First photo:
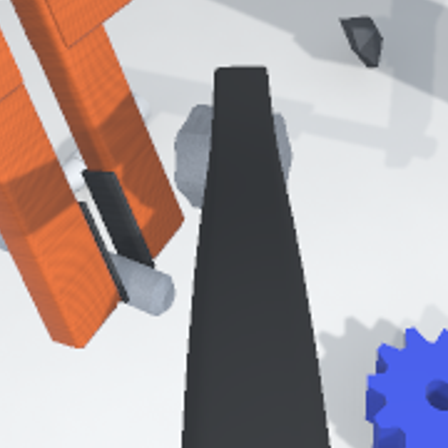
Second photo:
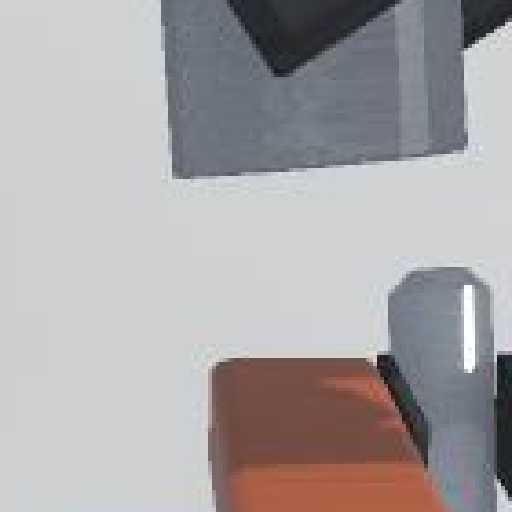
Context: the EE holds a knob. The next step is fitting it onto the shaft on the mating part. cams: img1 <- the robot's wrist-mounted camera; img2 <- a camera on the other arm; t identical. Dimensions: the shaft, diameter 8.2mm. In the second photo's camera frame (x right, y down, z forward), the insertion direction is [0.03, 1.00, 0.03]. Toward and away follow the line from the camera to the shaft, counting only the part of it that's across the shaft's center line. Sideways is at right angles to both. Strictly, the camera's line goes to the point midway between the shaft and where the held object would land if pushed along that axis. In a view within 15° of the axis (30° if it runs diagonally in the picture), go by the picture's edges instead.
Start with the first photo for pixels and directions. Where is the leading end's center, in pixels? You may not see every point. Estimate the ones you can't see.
(200, 154)
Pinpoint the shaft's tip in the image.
(169, 298)
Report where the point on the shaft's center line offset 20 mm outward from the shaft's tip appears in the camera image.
(254, 333)
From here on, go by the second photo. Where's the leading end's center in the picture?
(315, 164)
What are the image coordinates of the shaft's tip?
(438, 269)
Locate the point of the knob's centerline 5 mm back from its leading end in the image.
(310, 90)
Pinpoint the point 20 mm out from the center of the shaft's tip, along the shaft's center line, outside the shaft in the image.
(433, 22)
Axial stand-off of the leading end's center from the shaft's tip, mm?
5.1 mm
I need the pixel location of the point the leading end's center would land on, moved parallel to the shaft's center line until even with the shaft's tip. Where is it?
(316, 239)
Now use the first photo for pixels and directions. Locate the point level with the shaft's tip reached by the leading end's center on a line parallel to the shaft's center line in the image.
(179, 148)
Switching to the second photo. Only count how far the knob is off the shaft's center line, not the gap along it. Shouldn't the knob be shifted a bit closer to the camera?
No
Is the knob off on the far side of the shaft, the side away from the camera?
No
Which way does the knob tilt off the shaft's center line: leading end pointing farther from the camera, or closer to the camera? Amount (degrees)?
Farther, 9 deg
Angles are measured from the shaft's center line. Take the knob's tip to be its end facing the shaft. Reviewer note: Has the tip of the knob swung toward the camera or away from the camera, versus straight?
The tip has swung 9° away from the camera.
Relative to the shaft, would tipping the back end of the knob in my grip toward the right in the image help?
Yes
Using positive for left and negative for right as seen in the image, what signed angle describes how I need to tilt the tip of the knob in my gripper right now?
2°
